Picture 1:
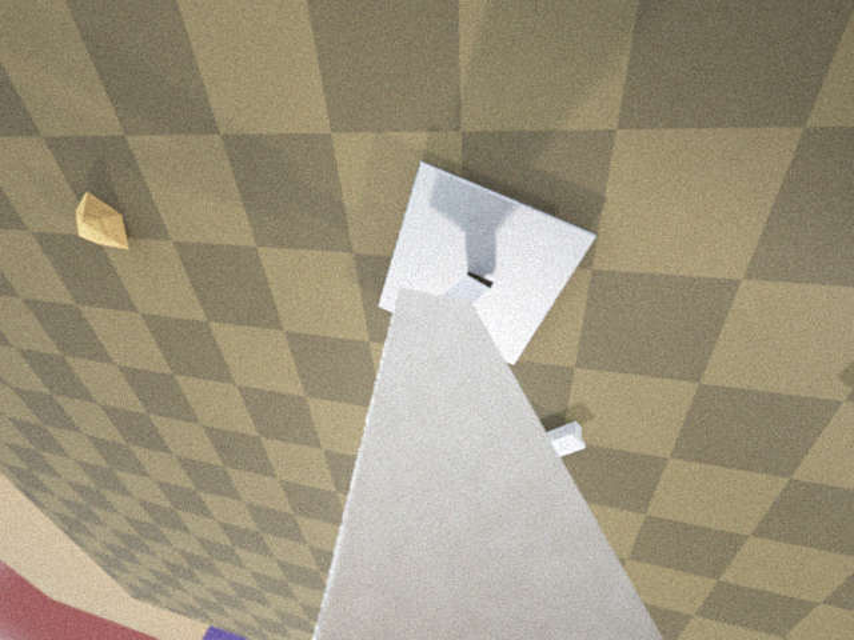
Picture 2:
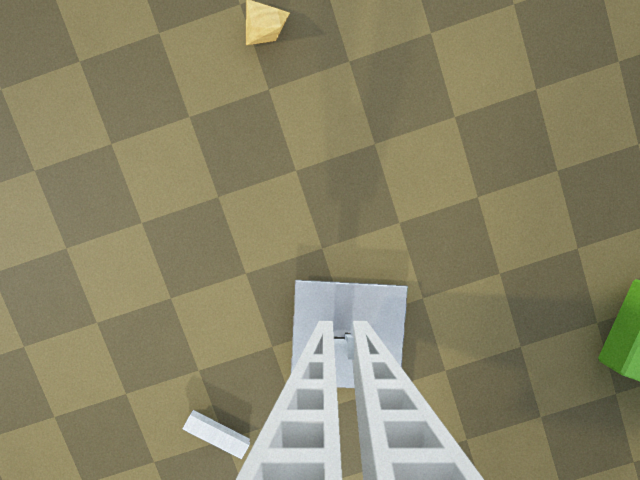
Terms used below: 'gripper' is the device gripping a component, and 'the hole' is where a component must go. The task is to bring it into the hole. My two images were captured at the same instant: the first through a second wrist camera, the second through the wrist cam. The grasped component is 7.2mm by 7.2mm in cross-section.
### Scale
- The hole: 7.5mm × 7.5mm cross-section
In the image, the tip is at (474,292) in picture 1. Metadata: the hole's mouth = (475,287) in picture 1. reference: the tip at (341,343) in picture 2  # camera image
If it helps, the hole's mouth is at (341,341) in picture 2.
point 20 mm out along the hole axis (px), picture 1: (460,330)
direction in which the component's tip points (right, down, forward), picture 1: [0.54, -0.45, 0.71]
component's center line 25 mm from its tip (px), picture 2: (343,347)
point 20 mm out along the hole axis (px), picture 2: (343,360)
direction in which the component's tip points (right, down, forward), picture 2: [0.02, 0.18, 0.98]
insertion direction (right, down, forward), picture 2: [0.00, -0.12, 0.99]
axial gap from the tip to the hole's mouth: 2.4 mm
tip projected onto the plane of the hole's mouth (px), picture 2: (340,341)
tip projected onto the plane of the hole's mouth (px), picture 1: (475,287)
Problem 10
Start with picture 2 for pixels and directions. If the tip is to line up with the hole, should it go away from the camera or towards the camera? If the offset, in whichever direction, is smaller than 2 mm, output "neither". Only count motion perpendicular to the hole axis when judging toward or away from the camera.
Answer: neither
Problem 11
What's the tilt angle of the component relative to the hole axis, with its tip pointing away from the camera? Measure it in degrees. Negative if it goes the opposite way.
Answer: 17.4
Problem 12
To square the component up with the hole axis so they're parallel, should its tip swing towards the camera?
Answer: yes
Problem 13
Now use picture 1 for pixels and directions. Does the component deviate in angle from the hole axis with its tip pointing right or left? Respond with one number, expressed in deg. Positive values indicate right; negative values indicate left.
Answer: 17.4
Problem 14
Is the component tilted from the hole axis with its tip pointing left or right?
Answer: right
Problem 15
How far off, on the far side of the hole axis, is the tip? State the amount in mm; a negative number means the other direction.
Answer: 0.1
